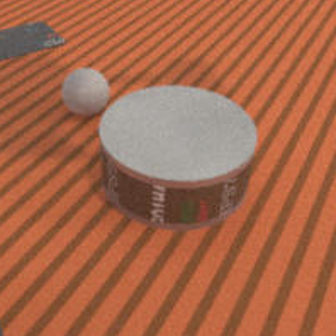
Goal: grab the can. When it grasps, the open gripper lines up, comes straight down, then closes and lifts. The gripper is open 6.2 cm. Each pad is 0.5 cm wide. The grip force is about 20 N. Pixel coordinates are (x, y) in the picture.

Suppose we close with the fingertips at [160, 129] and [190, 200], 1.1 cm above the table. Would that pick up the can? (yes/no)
no
